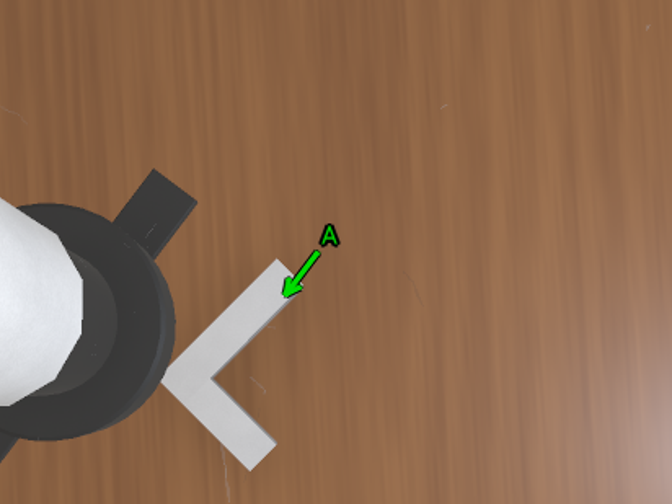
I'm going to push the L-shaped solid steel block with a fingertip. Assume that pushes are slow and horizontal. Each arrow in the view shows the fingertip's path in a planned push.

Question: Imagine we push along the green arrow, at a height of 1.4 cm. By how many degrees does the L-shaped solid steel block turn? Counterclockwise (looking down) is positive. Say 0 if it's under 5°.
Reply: 0

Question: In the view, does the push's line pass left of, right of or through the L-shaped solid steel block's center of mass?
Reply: Through it

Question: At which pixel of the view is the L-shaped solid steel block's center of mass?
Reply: (231, 365)

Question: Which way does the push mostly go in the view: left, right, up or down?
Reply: down

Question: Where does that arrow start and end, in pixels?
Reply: From (316, 253) to (286, 293)
